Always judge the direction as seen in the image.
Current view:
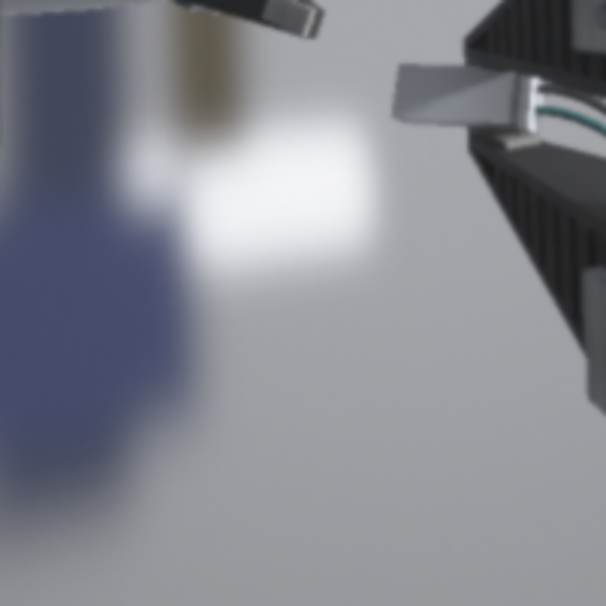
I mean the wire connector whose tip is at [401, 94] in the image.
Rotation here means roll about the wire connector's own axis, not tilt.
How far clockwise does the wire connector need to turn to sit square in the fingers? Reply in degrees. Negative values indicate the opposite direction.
-23.7
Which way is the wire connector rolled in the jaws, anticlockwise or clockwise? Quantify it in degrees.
23.7° clockwise
